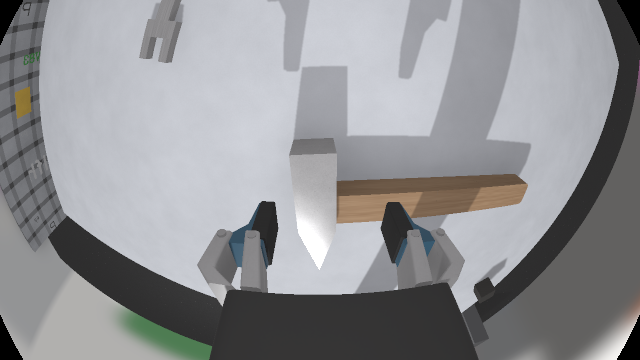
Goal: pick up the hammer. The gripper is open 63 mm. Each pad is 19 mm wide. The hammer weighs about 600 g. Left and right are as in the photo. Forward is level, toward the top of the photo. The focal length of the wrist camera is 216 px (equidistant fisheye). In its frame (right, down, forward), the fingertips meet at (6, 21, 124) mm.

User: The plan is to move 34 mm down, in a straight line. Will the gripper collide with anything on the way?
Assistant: Yes.

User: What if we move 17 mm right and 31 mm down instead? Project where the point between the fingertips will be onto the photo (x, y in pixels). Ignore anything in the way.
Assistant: (352, 188)

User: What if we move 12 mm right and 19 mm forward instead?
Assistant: (353, 189)
